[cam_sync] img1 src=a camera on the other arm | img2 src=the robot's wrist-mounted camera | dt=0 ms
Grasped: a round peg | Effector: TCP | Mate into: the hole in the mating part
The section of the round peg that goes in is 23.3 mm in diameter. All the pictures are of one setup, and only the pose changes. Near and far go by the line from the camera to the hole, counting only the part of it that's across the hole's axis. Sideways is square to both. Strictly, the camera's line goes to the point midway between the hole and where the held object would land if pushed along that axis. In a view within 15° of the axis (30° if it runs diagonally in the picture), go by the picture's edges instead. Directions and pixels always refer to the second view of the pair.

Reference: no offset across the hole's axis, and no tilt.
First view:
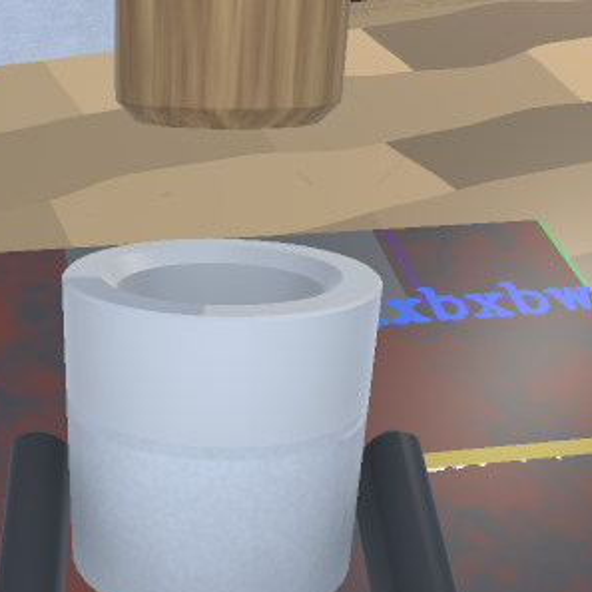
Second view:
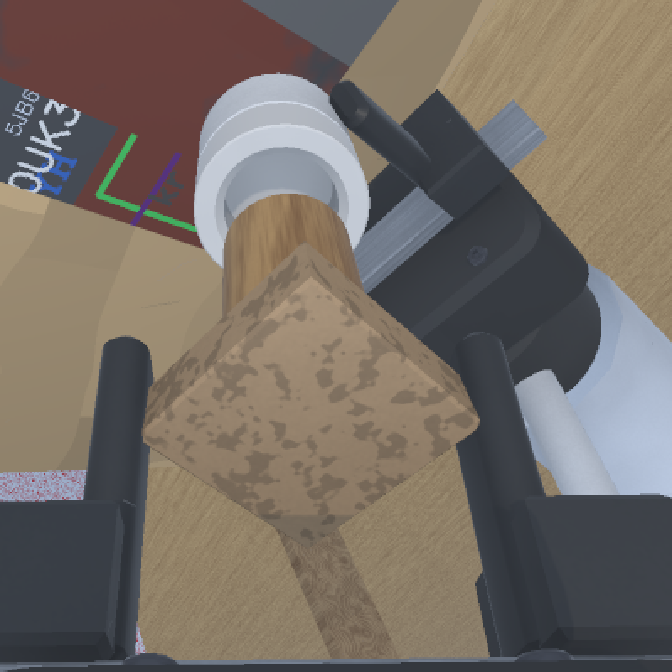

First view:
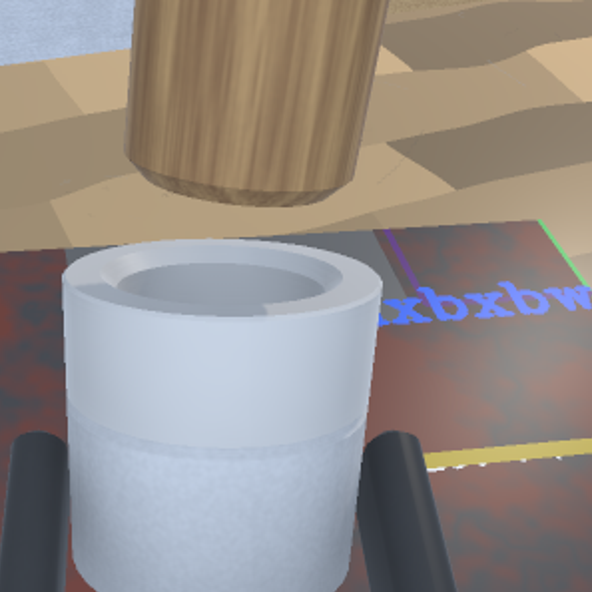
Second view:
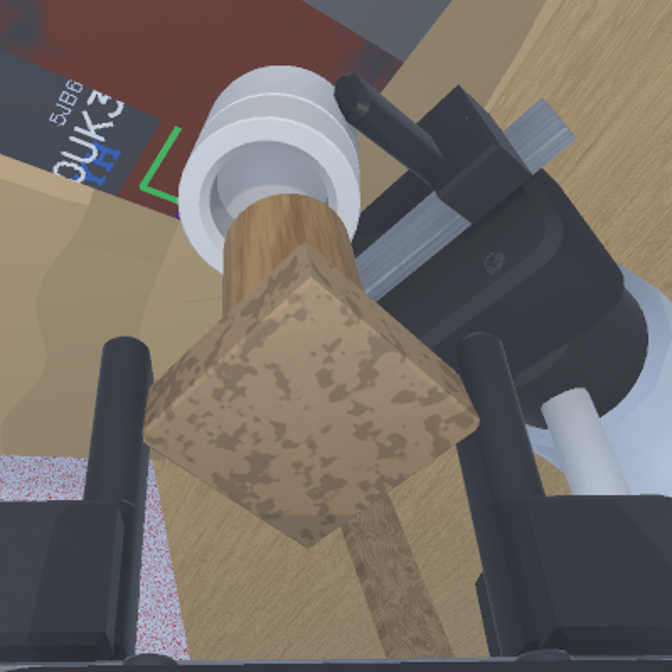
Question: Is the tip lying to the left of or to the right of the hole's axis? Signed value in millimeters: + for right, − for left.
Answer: 4.7
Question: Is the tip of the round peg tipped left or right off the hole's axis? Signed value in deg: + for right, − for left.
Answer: -7
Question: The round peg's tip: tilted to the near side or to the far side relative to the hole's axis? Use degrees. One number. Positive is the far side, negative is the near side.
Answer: 1
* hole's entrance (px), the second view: (267, 208)
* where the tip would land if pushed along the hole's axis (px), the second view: (289, 223)

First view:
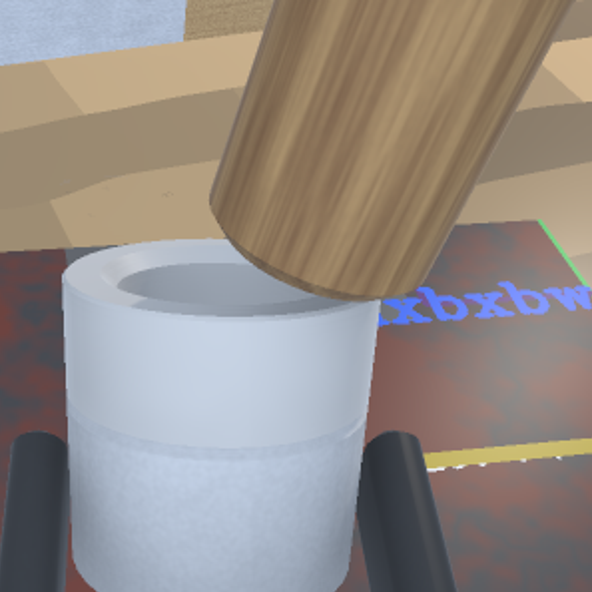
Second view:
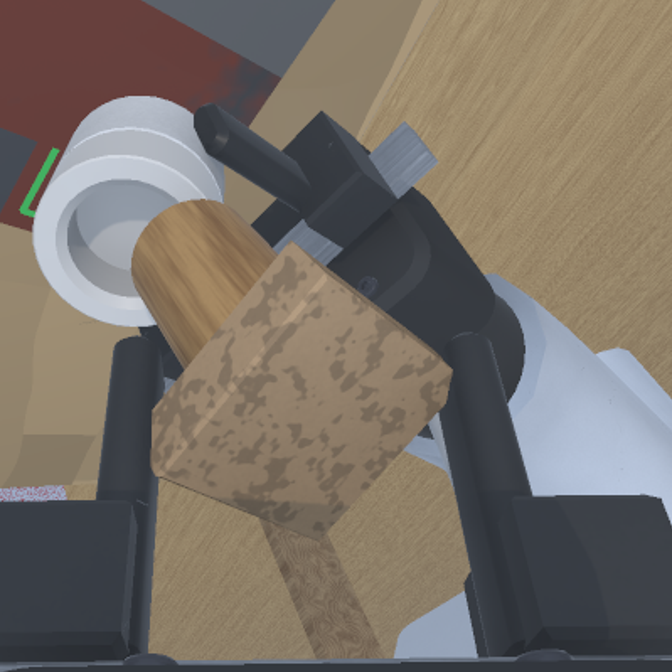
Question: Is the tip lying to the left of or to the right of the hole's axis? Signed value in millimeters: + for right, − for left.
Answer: 11.4
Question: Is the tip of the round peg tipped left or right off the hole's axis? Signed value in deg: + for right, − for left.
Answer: -21
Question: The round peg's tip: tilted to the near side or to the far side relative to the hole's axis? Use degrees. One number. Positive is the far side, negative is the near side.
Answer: 5
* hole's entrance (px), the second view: (128, 248)
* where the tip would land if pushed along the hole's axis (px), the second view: (190, 244)

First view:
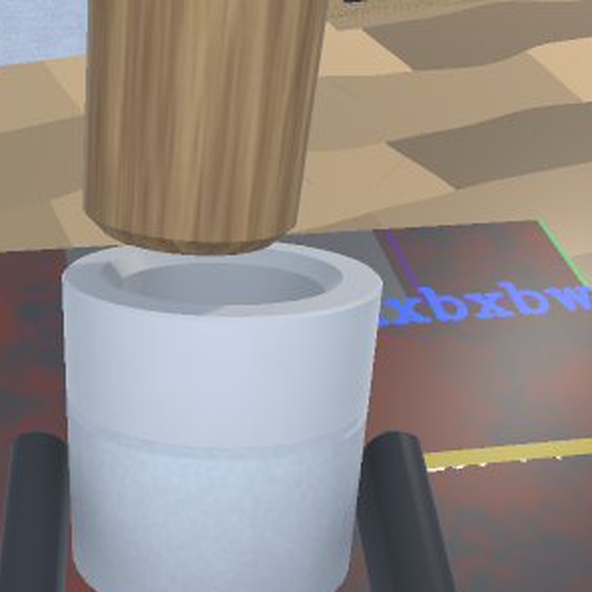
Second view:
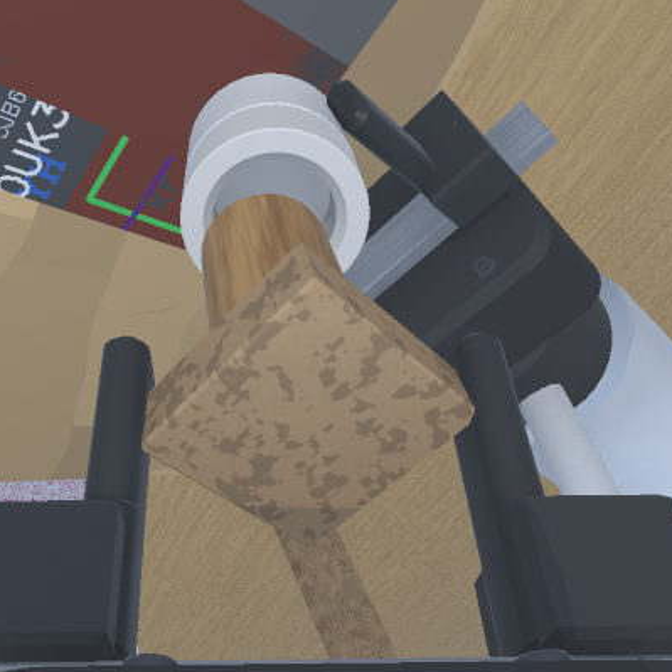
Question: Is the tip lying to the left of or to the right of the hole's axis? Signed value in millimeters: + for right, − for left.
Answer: -2.6
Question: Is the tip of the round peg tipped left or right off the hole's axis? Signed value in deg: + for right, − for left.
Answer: -5
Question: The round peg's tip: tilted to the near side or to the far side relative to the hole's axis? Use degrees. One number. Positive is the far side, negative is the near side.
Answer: -1
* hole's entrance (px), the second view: (274, 222)
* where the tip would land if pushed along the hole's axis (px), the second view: (262, 237)

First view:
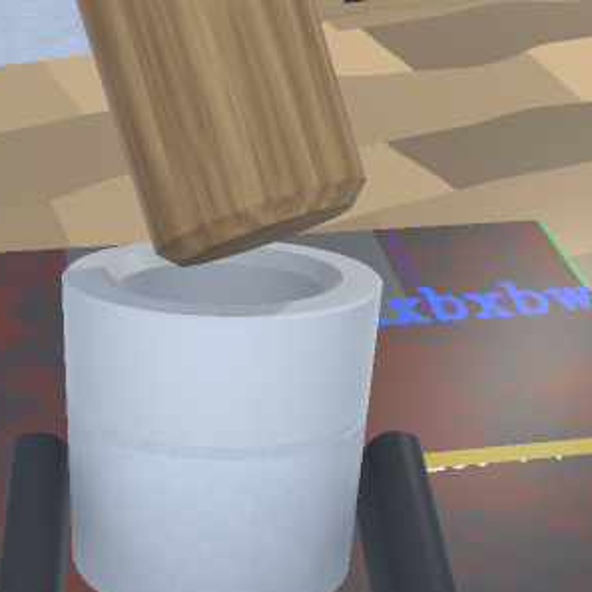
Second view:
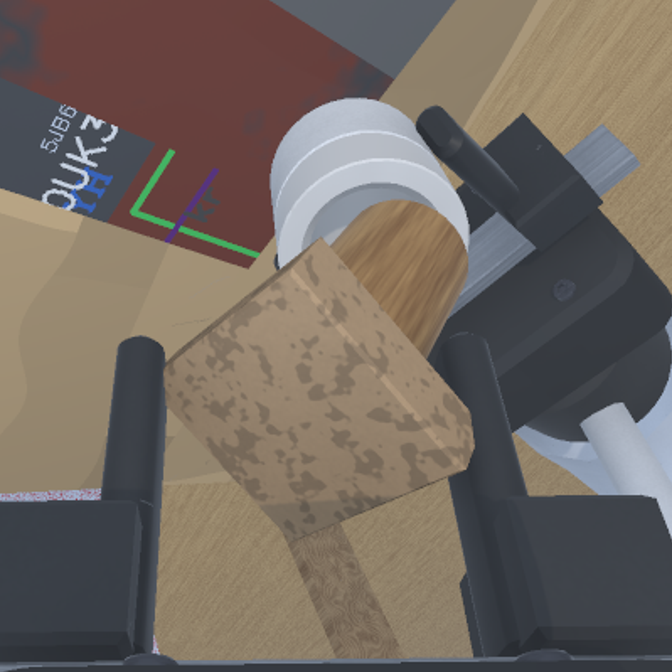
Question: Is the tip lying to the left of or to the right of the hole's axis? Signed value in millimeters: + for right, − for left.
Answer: 5.1
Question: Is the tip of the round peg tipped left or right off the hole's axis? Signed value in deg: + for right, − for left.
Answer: 24
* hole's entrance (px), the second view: (373, 251)
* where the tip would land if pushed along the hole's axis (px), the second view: (401, 245)

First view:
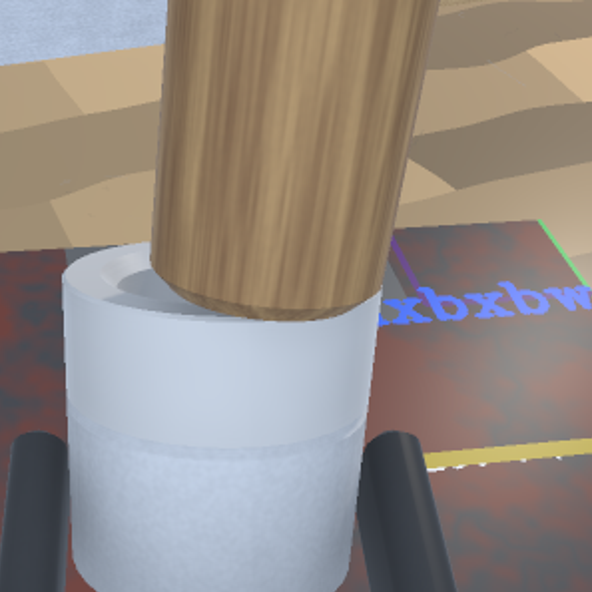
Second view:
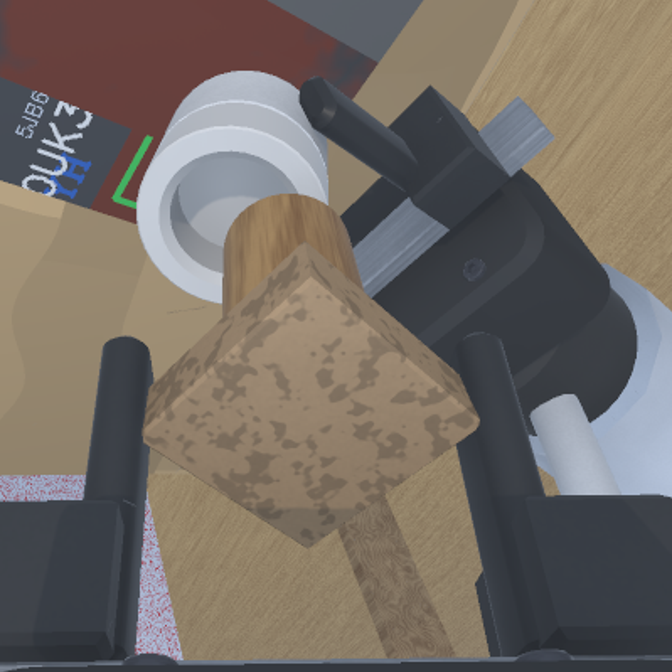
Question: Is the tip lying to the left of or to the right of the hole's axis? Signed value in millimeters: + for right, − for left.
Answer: 10.7
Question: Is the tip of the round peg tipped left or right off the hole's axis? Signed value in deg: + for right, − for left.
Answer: -5
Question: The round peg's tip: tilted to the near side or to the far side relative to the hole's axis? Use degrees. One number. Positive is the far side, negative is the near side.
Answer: 1
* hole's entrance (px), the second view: (231, 222)
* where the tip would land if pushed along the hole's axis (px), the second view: (286, 245)
